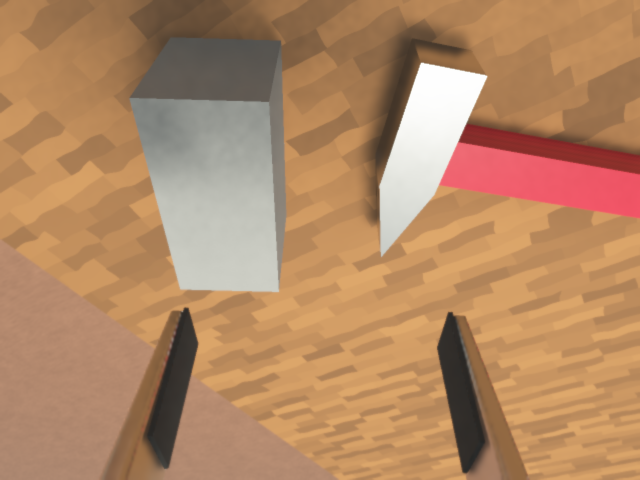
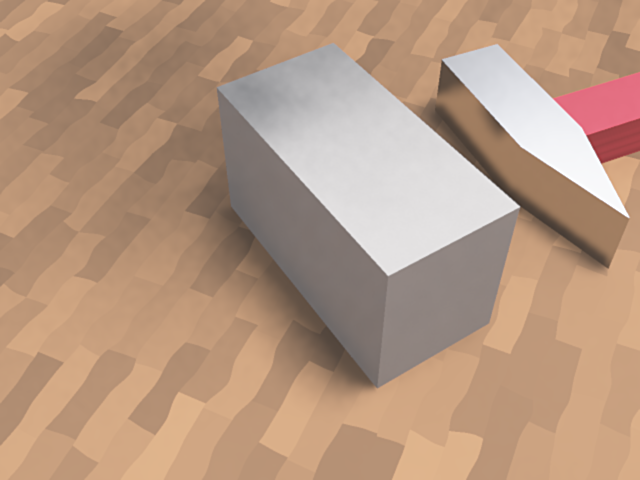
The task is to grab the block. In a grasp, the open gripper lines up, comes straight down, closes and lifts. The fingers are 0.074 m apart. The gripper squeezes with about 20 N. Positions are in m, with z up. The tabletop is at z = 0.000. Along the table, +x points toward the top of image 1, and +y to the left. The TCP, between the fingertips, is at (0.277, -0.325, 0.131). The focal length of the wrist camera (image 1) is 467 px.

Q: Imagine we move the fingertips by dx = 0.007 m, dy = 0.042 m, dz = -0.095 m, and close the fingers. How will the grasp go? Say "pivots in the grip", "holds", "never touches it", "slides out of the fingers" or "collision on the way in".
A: holds

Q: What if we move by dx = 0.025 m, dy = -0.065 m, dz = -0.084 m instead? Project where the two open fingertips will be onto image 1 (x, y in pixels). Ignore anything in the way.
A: (390, 114) and (578, 117)

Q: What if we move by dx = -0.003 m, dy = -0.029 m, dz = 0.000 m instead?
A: (290, 333) and (534, 337)
